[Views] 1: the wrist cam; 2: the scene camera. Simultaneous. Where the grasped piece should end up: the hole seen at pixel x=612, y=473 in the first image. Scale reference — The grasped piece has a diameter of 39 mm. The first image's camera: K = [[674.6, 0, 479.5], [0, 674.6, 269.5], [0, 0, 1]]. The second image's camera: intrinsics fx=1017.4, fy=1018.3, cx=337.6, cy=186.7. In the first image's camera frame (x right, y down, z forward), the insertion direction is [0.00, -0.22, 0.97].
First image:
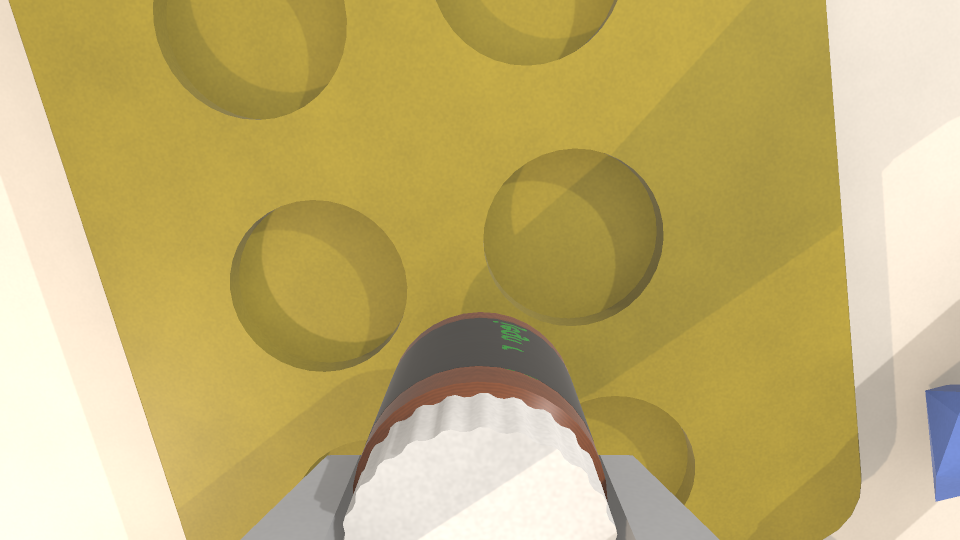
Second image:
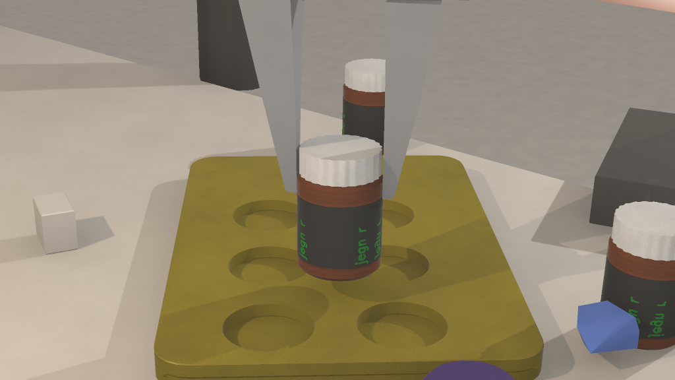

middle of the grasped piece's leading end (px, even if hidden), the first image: (481,397)
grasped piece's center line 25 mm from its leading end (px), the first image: (480,448)
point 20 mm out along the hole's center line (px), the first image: (629,521)
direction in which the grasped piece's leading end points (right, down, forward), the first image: [0.01, -0.19, 0.98]
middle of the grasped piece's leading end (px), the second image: (339,264)
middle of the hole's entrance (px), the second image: (402,324)
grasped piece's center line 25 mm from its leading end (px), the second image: (339,215)
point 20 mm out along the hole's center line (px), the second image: (404,284)
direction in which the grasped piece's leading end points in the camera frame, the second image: [-0.01, 0.94, 0.35]
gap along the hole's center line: 14 mm
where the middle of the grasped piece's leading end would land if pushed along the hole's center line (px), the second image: (338,290)
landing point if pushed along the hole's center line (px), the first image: (481,373)
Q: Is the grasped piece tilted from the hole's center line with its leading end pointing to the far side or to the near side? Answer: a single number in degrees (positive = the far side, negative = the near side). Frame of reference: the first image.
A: +2
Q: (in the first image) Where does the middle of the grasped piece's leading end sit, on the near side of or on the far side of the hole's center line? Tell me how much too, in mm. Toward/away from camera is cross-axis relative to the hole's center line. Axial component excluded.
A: 32 mm to the near side
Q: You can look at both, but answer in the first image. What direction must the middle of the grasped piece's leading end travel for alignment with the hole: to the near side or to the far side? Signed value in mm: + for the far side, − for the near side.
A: +32
